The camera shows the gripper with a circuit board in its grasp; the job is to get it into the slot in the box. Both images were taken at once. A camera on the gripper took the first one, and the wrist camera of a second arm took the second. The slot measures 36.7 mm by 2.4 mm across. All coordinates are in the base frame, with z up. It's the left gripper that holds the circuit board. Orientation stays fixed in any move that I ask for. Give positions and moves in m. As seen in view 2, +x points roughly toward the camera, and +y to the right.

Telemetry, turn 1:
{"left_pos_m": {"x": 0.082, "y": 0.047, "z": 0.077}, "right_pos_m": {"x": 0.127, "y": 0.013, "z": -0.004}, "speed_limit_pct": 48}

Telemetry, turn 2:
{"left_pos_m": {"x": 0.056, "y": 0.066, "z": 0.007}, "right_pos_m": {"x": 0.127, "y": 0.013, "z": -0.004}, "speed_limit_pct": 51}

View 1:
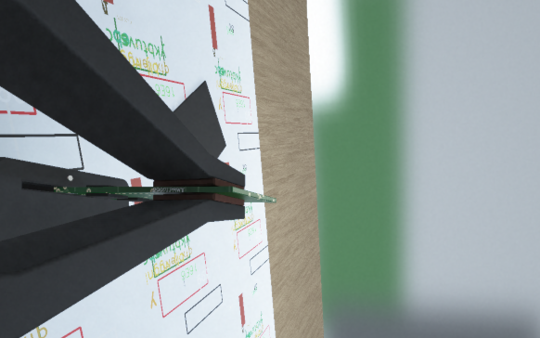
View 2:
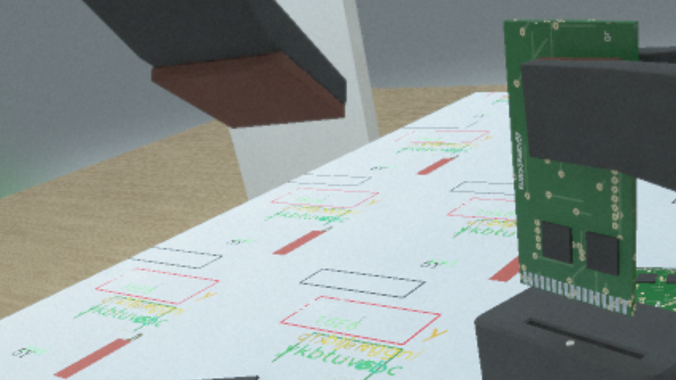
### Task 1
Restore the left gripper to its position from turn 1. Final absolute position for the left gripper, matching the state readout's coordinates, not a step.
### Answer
{"x": 0.082, "y": 0.047, "z": 0.077}

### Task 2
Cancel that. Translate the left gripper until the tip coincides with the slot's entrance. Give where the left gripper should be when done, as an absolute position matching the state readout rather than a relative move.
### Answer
{"x": 0.059, "y": 0.067, "z": -0.002}

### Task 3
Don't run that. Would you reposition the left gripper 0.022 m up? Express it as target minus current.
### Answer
{"x": 0.000, "y": 0.000, "z": 0.022}

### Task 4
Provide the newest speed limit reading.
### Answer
51%
